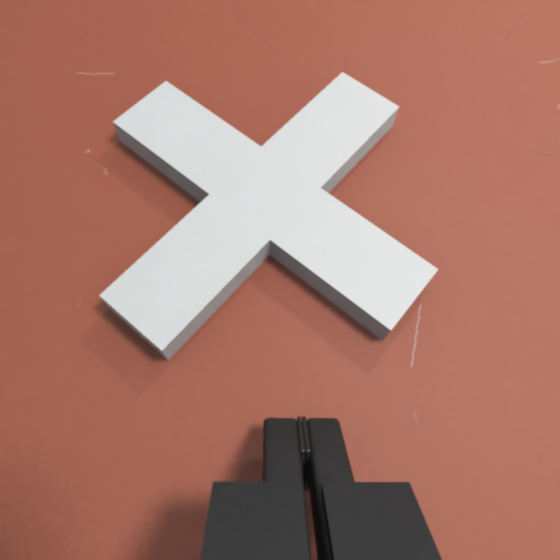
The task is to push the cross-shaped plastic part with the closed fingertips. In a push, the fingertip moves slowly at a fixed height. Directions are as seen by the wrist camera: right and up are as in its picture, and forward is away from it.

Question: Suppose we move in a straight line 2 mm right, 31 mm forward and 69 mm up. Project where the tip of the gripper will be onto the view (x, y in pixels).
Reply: [303, 216]

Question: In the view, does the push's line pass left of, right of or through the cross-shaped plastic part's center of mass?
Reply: Right of it

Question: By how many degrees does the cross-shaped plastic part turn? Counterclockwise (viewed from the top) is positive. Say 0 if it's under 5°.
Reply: 18

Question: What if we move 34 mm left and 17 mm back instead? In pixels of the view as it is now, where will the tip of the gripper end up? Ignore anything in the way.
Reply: [174, 455]

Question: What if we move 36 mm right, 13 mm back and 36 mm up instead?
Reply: [435, 315]

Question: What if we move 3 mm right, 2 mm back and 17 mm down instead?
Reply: [312, 495]

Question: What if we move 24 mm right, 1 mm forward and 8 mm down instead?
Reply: [381, 462]
